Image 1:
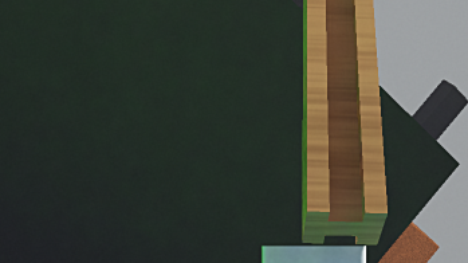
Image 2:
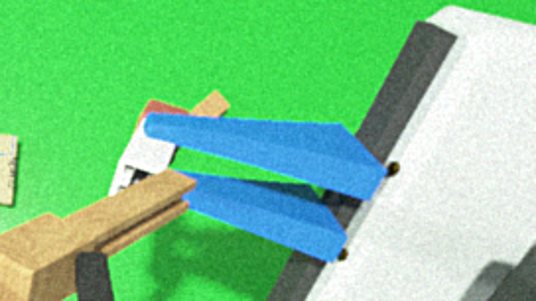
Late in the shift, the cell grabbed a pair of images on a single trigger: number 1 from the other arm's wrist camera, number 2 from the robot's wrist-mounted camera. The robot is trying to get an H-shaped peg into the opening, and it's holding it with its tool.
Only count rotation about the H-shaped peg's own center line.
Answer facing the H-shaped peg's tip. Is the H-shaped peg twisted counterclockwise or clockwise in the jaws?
Counterclockwise

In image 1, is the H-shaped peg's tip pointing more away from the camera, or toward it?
Toward

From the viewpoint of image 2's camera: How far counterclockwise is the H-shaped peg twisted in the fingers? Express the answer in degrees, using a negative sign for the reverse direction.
-12

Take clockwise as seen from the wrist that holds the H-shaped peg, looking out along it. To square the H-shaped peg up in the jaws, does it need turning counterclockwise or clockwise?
Counterclockwise
